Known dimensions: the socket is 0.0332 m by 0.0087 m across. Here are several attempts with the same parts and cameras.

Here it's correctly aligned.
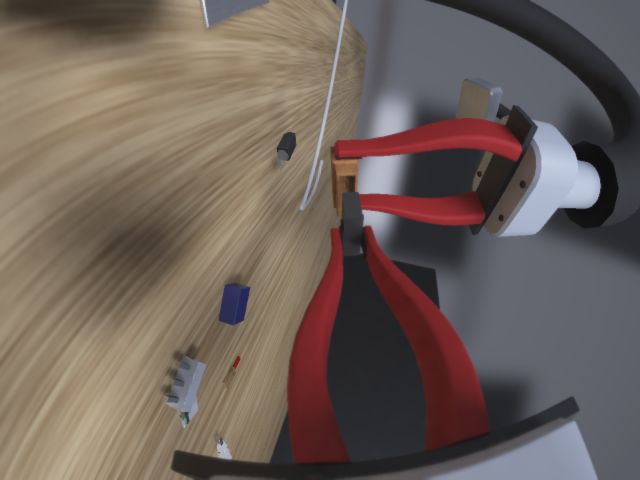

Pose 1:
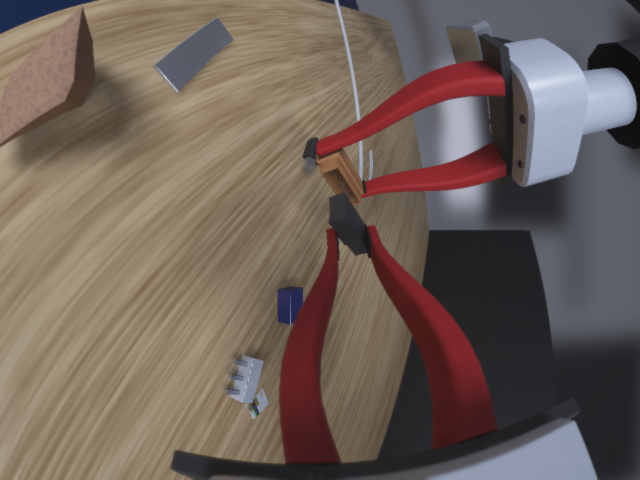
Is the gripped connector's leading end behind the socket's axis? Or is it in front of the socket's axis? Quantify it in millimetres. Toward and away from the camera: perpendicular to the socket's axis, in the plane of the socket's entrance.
in front, 1.8 mm

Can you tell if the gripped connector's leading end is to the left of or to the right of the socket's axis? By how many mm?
right, 2.1 mm

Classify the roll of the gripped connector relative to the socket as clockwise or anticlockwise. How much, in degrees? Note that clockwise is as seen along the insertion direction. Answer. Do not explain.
0°

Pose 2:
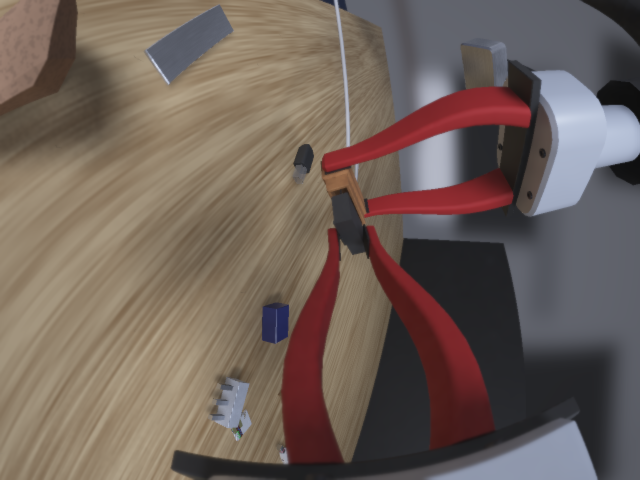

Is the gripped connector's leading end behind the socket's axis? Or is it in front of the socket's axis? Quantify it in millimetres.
0.0 mm

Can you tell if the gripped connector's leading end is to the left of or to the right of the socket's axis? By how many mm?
0.0 mm

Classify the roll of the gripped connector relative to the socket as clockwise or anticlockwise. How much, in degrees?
0°

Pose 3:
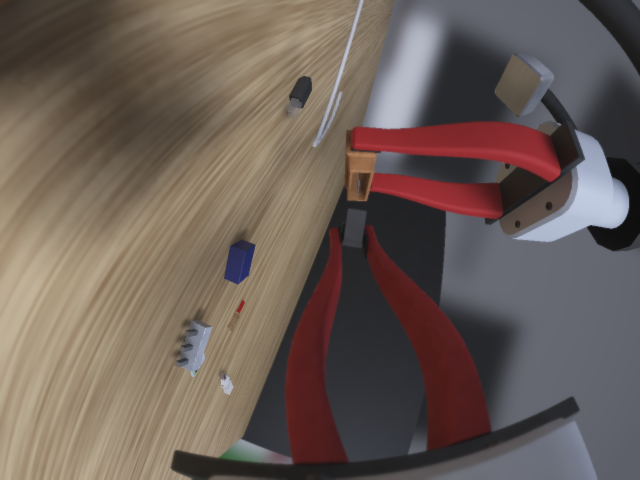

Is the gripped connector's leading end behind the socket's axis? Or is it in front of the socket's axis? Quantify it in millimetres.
behind, 1.5 mm

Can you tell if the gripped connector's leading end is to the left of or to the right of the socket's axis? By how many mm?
left, 1.6 mm

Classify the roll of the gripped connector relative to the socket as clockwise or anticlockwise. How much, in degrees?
0°

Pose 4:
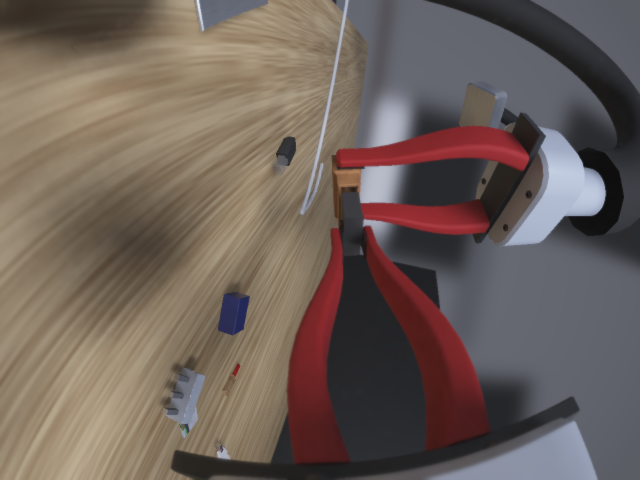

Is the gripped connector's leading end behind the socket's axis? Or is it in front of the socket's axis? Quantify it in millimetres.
0.0 mm

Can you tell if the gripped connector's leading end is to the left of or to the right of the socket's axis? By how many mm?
left, 0.1 mm

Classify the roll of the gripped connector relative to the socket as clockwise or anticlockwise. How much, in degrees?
0°

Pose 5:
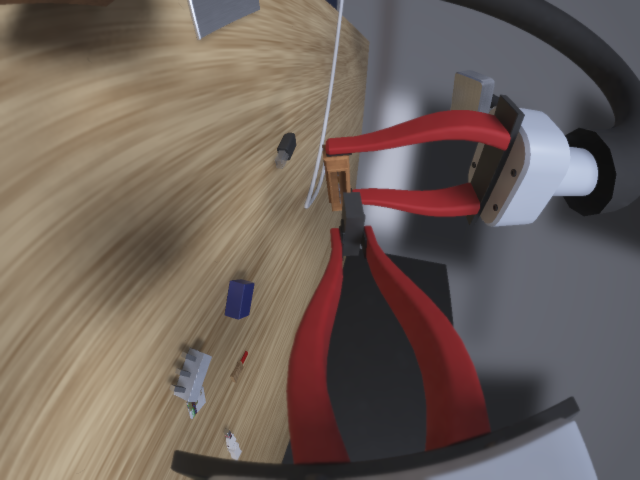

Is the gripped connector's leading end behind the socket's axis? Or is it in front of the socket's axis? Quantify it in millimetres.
in front, 3.0 mm

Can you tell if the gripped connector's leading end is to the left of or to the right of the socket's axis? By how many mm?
right, 3.9 mm

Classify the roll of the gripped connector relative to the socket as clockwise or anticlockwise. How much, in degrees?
clockwise, 6°

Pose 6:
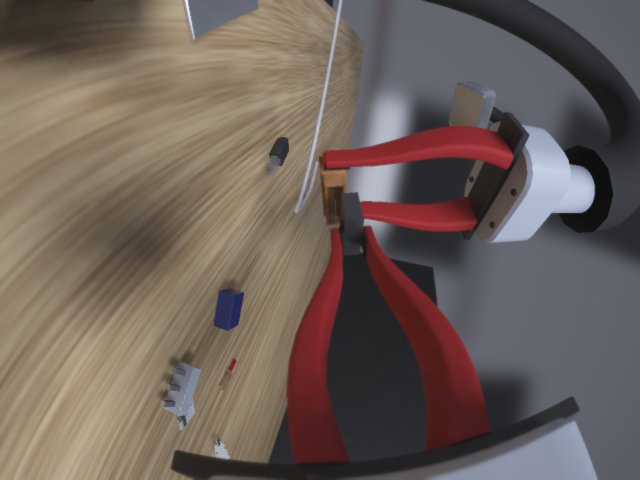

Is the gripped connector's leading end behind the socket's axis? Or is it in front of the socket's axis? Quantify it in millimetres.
in front, 4.5 mm

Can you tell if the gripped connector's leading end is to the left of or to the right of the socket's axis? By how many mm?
right, 6.8 mm

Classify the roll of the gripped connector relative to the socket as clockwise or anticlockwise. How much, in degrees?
0°

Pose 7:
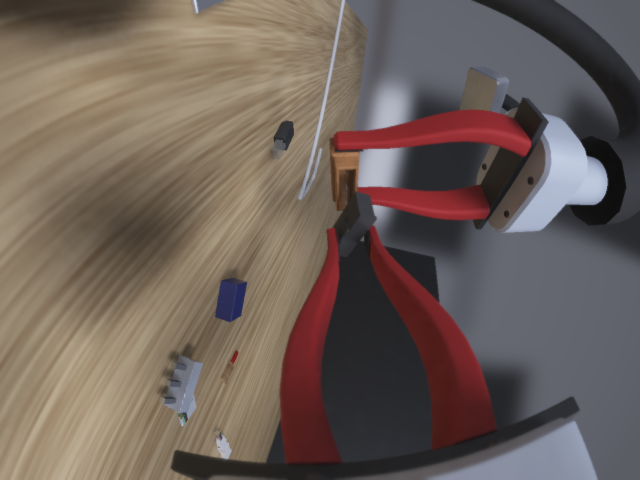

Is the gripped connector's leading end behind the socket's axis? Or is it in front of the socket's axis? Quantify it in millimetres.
behind, 8.3 mm

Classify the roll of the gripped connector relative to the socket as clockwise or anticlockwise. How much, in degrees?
clockwise, 24°
